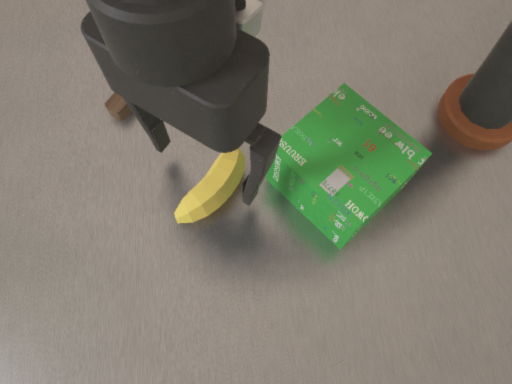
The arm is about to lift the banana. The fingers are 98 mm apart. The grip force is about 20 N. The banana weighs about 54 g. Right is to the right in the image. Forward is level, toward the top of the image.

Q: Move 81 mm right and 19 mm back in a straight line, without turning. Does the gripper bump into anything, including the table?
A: Yes.
